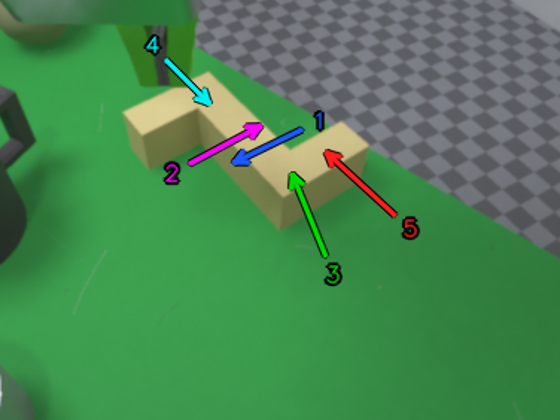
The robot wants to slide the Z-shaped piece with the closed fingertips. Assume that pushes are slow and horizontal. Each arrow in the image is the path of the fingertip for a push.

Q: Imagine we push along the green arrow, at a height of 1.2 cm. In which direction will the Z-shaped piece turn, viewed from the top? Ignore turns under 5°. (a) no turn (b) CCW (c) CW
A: b
